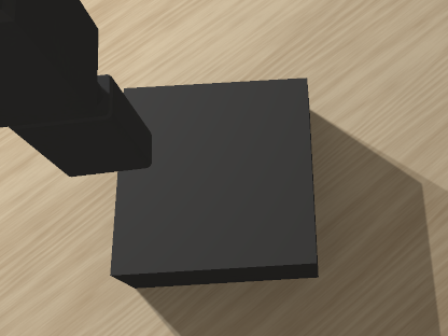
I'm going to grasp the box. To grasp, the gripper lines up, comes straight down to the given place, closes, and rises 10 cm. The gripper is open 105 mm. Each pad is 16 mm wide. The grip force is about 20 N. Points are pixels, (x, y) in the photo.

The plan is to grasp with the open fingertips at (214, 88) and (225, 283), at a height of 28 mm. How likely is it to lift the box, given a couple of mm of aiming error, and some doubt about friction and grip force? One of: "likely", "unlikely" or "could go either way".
likely
